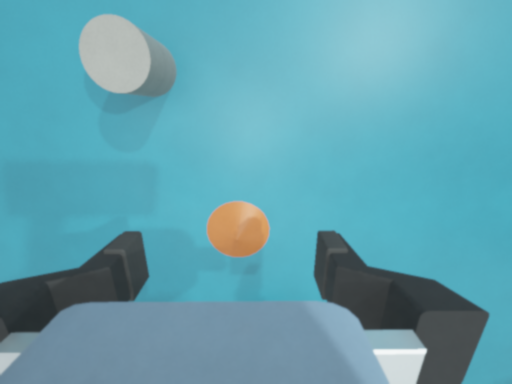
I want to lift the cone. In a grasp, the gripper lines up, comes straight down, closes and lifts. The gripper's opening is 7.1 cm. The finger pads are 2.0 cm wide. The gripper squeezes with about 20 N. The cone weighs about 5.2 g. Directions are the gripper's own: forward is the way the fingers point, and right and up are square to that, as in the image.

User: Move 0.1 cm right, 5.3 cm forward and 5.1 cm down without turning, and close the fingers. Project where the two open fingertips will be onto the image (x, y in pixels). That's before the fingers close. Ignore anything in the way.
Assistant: (191, 275) and (292, 274)

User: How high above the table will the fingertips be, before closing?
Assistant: 0.8 cm

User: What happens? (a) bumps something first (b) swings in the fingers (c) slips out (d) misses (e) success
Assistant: d

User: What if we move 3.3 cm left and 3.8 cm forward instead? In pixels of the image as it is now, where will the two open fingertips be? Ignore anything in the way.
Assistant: (115, 216) and (241, 216)

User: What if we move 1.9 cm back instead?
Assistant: (123, 285) and (327, 283)

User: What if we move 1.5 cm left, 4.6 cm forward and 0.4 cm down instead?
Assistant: (153, 217) and (270, 217)

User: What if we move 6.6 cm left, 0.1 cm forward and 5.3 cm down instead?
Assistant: (29, 346) and (172, 345)
